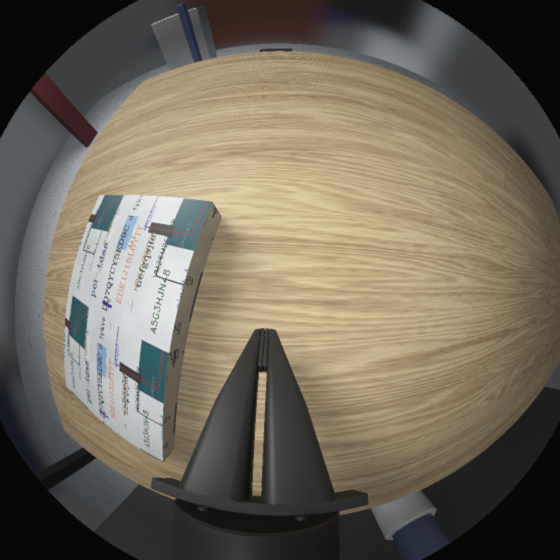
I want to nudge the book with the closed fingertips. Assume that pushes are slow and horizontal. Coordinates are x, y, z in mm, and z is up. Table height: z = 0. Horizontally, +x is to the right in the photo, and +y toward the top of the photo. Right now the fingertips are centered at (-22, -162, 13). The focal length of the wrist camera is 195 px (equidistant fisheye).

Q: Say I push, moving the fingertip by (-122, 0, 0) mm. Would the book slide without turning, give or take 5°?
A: Yes.

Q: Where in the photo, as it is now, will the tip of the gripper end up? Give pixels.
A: (118, 319)

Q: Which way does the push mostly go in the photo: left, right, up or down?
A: left

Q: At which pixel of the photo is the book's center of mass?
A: (112, 320)

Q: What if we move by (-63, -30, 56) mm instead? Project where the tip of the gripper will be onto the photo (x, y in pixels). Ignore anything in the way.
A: (123, 395)

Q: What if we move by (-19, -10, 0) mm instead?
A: (236, 346)
